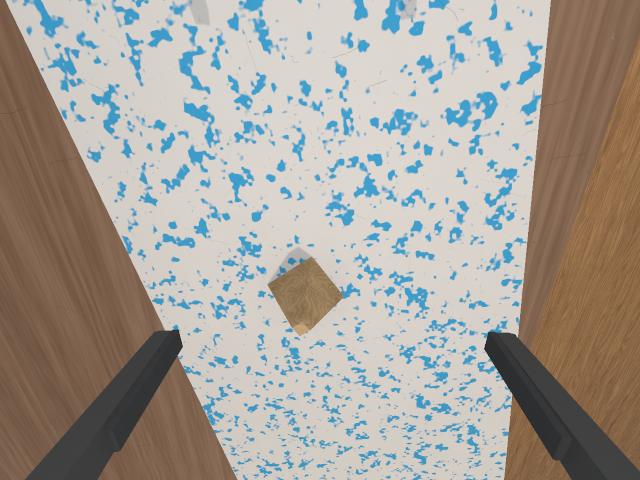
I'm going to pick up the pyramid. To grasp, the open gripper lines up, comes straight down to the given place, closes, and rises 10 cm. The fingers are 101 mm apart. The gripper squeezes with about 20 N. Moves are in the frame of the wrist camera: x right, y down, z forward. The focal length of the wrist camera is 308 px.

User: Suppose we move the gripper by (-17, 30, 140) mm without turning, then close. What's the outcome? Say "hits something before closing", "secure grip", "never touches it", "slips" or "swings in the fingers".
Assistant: slips

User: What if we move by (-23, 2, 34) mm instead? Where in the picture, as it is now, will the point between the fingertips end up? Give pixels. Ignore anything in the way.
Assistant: (275, 318)

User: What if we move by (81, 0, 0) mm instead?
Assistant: (573, 338)

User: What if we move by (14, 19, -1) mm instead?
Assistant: (373, 396)

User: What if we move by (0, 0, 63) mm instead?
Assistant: (326, 301)

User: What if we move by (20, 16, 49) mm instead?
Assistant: (367, 339)

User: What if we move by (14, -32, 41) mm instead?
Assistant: (357, 242)

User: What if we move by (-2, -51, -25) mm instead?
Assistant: (326, 168)

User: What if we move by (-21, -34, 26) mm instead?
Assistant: (278, 236)
